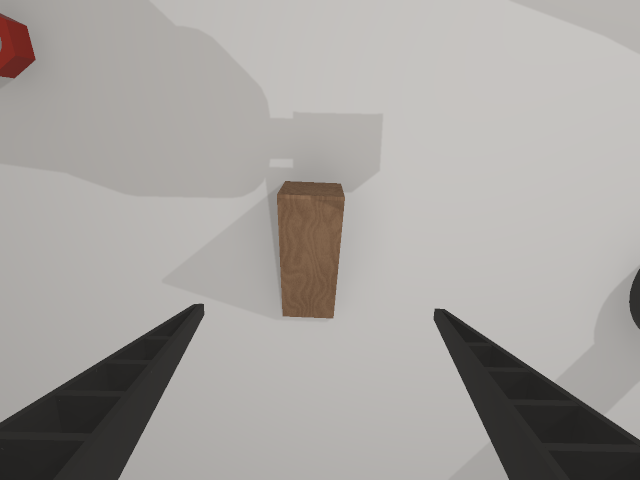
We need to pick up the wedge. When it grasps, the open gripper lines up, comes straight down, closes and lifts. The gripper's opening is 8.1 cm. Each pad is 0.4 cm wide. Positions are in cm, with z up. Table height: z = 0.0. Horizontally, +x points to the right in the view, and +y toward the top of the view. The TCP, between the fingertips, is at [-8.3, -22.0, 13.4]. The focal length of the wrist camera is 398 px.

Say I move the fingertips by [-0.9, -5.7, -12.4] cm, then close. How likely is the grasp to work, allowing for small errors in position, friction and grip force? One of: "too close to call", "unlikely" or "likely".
unlikely

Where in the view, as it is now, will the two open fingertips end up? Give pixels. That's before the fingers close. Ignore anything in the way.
[249, 303] and [366, 305]

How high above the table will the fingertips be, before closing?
1.0 cm

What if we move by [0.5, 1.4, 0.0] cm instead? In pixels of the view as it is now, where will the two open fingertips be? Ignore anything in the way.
[214, 273] and [451, 277]
